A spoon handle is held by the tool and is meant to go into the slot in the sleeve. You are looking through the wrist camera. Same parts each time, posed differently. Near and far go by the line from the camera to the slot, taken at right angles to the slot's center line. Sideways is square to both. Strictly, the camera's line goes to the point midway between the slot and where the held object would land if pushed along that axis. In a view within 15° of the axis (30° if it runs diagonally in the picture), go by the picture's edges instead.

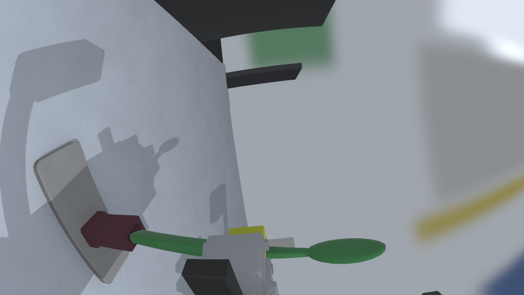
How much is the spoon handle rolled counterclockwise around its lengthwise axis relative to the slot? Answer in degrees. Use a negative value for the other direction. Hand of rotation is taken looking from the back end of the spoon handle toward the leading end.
-23
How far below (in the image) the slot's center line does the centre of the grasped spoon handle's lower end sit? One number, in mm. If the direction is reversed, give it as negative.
1.4
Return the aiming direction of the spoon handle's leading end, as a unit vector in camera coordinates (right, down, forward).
[-0.99, 0.05, 0.16]

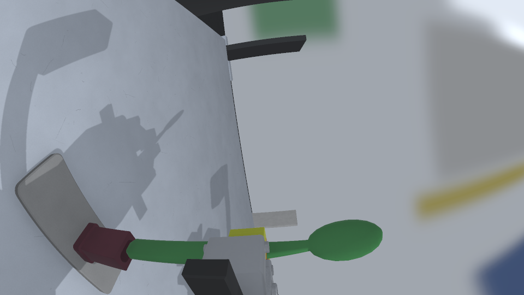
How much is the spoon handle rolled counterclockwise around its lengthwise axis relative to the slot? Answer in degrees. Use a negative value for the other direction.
-4
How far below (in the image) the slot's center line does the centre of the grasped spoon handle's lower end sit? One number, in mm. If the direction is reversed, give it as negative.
-2.1
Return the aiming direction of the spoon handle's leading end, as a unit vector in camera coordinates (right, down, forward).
[-0.99, 0.12, 0.06]
